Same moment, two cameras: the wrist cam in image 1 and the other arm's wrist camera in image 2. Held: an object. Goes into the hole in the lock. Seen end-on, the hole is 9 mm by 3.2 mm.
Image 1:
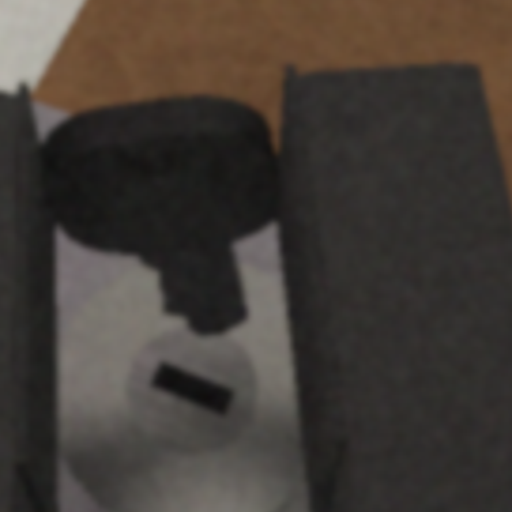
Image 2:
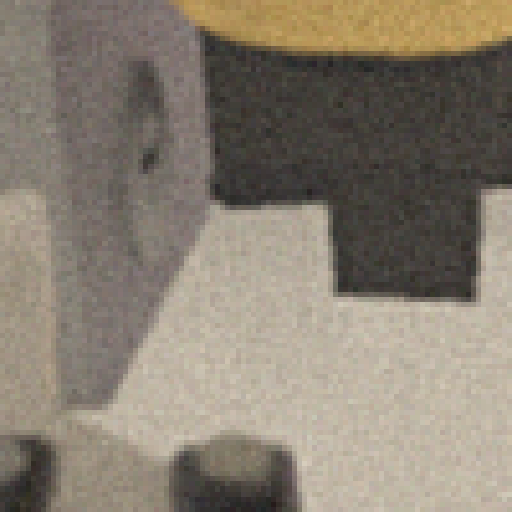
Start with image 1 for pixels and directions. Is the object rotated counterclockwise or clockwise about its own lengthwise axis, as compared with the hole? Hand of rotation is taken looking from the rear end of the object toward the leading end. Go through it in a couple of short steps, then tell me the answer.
Across its leading end, its midline runs from (198, 325) to (222, 322)
Matched to the hole, that would run from (199, 320) to (221, 328)
So it's rolled about 28° counterclockwise
So: counterclockwise

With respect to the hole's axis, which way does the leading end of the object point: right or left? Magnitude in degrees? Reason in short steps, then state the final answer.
Leading end at (210, 323)
30 mm back along its center line: (164, 184)
If it were straight, that would be at (197, 196)
The difference has a component of 31.0 px left
At about 11.83 px/mm, that's 31.0 / 11.83 = 2.6 mm
Its rear end leans asin(2.6 / 30) = 5° that way, so its leading end points right
So: 5° right

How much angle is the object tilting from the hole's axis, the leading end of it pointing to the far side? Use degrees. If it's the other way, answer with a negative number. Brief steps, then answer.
If it were straight, the object would be seen about 21° from end-on
It's seen about 24° from end-on
Its rear end leans 24 - 21 = 3° to the far side, so its leading end points to the near side
So: -3

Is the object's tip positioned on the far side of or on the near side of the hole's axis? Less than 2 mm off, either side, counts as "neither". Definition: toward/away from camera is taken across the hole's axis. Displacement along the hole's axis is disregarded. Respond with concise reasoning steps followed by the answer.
Image 1: leading end at (210, 323), hole at (192, 388)
Image 2: leading end at (208, 186), hole at (149, 159)
Let g be the gap along the axis, d the offset away from image 1's camera, and s the offset to the right in image 1
s ≈ 2.8 mm
In image 1 it looks 6.2 mm out along the axis: 0.31 g + 0.95 d - 0.03 s = 6.2
In image 2 it looks 9.0 mm out along the axis: 0.97 g + 0.18 d - 0.16 s = 9.0
Solving: g = 9.1 mm, d = 3.7 mm
So: far side
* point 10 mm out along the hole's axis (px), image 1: (187, 357)
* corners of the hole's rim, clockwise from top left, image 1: (160, 359), (235, 390), (224, 417), (148, 385)
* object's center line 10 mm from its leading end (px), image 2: (272, 182)
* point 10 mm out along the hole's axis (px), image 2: (212, 157)
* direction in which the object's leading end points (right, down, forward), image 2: [-0.99, 0.06, 0.14]
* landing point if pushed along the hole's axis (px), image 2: (152, 188)
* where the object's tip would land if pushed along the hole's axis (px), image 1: (213, 353)
